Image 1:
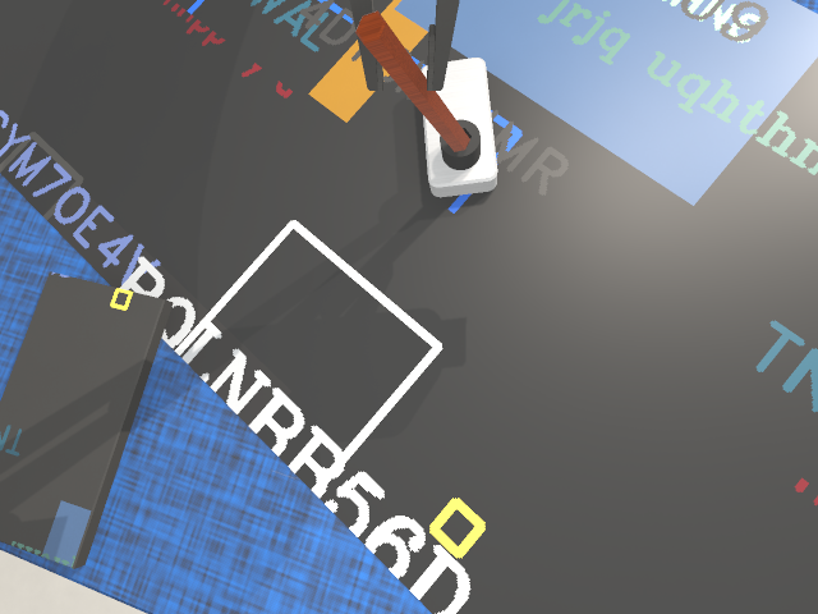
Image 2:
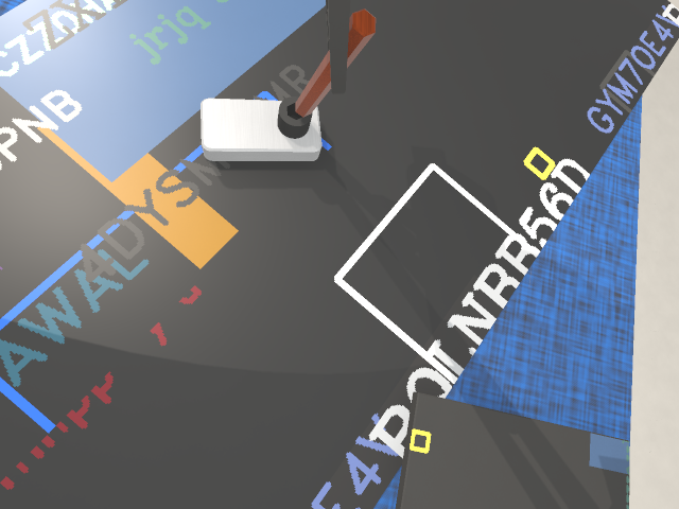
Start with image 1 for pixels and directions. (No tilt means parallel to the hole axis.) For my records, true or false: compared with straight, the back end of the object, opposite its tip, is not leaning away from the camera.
True

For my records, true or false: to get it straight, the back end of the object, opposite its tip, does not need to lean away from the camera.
False

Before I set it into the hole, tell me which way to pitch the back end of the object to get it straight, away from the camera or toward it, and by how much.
Away from the camera by 6°

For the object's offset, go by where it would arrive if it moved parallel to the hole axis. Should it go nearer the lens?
No

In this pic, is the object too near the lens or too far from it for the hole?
Too near

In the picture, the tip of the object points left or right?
right
